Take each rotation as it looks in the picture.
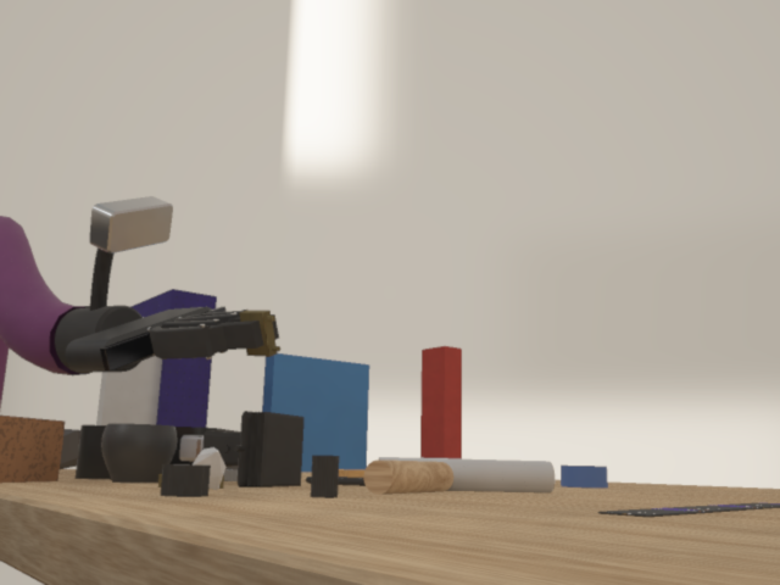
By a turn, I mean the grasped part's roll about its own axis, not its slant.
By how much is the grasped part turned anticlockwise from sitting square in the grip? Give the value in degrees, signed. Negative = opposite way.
0
